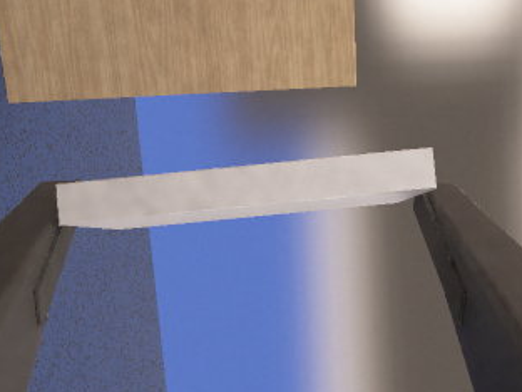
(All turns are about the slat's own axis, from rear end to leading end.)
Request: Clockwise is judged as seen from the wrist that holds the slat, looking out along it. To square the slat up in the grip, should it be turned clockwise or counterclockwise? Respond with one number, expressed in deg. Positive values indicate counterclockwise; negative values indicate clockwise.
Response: -6
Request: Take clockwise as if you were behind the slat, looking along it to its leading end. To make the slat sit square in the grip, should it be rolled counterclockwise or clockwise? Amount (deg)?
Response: Clockwise, 6°
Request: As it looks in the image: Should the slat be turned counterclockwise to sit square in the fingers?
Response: No
